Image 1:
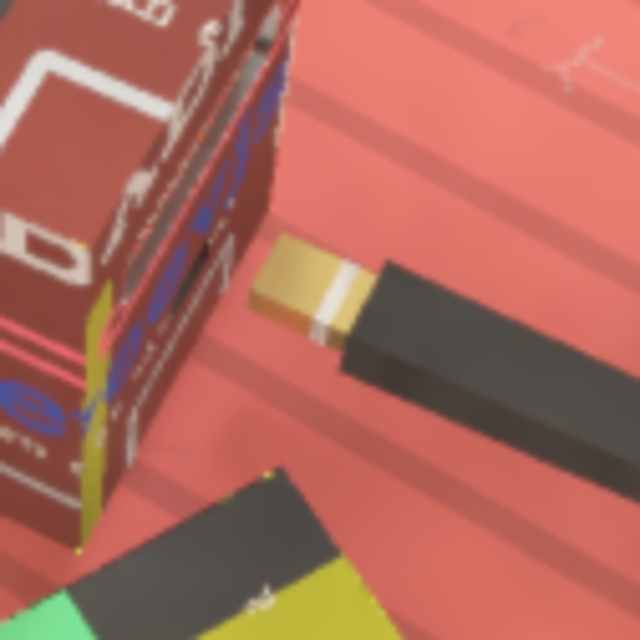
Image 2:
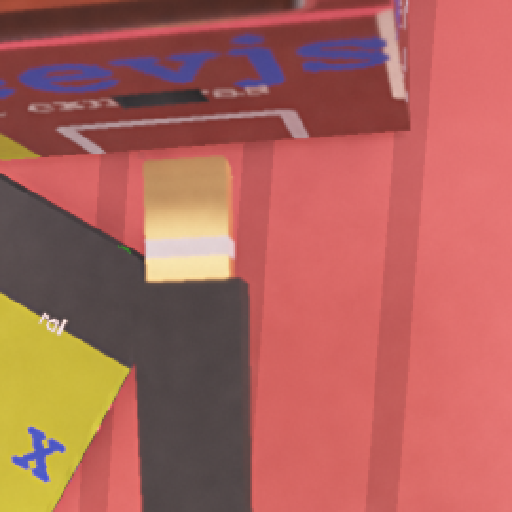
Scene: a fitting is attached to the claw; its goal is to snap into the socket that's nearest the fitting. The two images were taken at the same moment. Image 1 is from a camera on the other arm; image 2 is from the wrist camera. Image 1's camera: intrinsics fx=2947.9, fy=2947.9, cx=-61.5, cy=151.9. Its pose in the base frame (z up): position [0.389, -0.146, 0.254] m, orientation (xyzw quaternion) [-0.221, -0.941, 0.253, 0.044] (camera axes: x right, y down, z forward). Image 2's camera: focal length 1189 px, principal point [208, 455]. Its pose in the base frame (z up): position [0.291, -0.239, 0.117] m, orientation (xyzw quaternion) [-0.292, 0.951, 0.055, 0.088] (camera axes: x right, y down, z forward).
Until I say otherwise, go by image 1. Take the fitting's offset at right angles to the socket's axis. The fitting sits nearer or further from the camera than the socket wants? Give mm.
Nearer, 1.0 mm.

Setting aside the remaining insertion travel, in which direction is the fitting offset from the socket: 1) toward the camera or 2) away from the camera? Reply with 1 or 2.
1

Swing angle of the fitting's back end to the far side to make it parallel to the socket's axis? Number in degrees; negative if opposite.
0

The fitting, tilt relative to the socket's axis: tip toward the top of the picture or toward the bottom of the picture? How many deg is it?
0°
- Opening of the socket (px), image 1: [189, 279]
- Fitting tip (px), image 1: [263, 270]
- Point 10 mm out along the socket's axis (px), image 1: [293, 326]
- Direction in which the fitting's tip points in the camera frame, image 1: [-0.88, -0.40, 0.26]
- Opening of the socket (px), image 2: [160, 99]
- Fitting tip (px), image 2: [187, 162]
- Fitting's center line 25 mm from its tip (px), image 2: [197, 479]
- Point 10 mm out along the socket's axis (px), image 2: [164, 223]
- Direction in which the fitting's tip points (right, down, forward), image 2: [-0.03, -1.00, -0.05]
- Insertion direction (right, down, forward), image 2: [-0.03, -1.00, -0.05]
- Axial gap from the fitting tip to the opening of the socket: 5.7 mm
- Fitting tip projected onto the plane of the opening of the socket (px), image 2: [185, 89]
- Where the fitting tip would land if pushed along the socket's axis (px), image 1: [204, 243]
